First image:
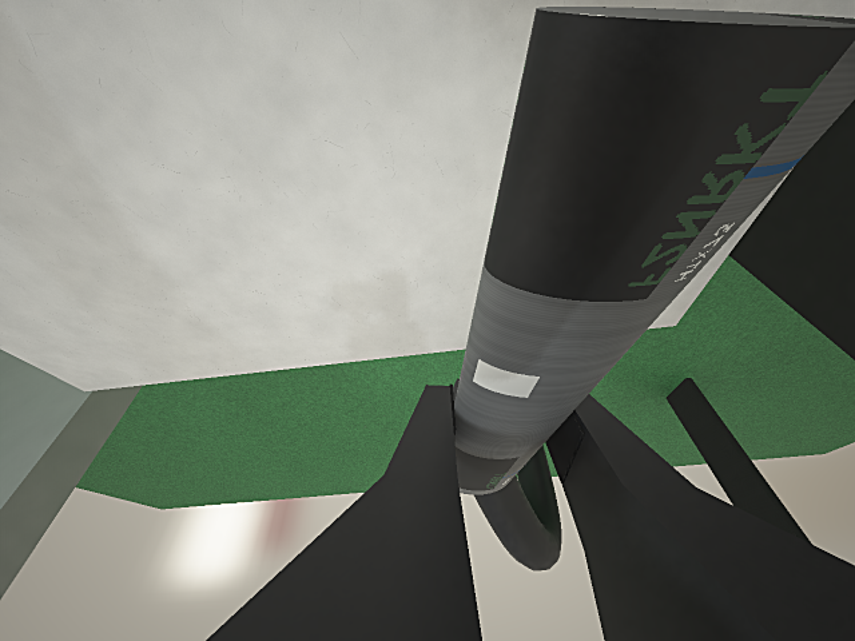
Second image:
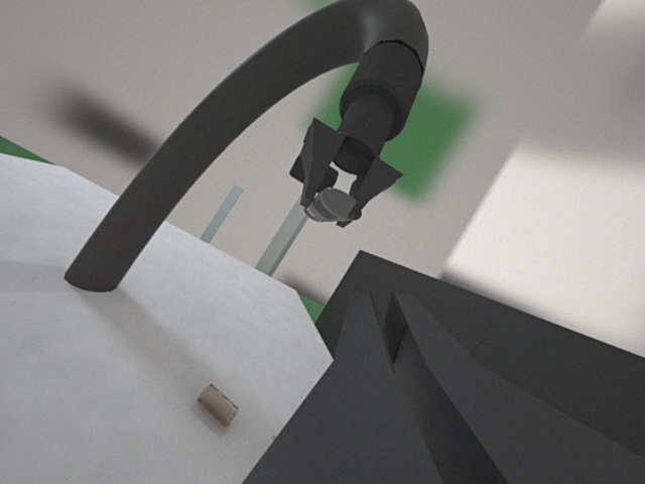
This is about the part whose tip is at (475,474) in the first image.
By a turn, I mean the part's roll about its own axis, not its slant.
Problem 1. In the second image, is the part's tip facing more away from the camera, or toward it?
toward
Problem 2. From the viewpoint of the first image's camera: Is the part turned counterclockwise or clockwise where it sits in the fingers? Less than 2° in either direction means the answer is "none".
counterclockwise
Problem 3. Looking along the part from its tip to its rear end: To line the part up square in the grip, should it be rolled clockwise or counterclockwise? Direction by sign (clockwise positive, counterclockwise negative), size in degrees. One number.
-4
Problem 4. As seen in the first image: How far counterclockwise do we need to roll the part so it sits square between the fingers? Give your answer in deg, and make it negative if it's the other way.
-4
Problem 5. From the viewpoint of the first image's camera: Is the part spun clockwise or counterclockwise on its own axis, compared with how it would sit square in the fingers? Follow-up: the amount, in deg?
counterclockwise, 4°
